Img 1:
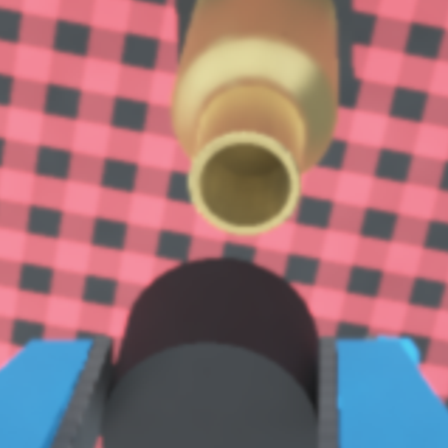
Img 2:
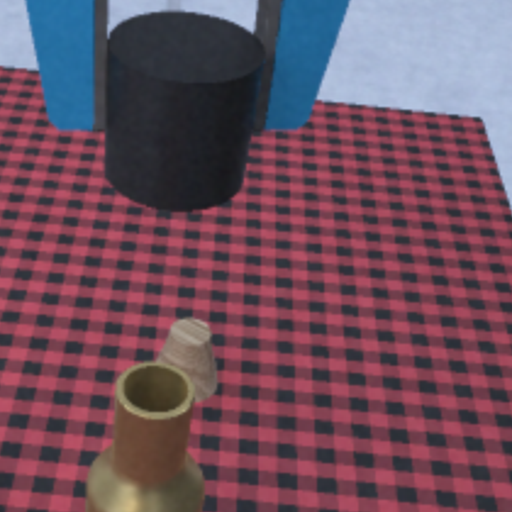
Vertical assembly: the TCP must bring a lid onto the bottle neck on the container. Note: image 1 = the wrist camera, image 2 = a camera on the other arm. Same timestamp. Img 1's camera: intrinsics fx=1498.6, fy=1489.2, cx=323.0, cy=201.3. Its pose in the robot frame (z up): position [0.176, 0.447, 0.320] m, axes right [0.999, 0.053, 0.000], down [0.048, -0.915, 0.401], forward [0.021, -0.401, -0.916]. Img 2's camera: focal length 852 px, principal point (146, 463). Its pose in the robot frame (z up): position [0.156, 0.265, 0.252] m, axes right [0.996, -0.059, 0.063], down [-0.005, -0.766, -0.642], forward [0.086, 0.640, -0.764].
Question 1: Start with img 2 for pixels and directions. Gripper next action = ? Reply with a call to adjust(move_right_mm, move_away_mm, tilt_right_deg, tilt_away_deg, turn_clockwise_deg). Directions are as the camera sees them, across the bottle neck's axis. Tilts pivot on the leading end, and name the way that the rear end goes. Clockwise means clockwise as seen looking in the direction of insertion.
adjust(0.5, -0.5, 0, 0, 0)
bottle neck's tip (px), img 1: (245, 185)
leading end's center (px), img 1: (221, 343)
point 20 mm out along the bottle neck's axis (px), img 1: (236, 253)
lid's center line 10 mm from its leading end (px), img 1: (215, 394)
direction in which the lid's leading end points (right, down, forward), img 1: [0.00, -0.40, 0.92]
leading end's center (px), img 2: (173, 172)
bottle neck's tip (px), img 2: (155, 388)
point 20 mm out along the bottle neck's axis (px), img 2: (164, 300)
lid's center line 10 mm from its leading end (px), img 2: (180, 104)
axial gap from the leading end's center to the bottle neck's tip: 4.23 cm
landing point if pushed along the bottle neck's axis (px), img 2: (153, 386)
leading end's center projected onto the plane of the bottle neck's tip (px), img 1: (242, 181)
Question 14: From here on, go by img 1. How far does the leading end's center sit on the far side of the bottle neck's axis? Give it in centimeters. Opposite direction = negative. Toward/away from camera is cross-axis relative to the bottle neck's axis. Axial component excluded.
-0.05
